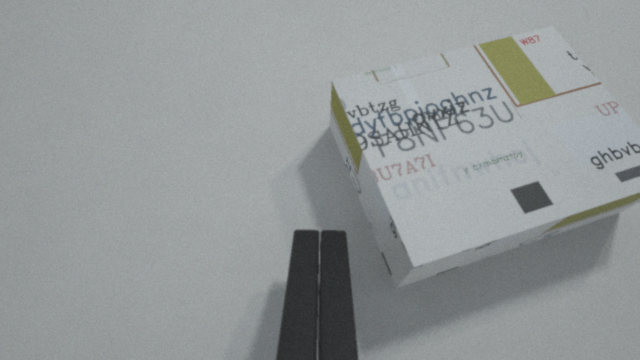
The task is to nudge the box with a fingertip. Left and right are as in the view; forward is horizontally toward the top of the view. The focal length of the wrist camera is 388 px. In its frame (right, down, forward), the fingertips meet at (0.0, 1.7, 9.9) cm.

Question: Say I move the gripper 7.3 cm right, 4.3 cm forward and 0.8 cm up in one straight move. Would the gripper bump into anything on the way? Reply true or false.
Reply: true

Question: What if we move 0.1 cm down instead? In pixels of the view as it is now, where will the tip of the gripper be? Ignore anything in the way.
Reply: (319, 248)
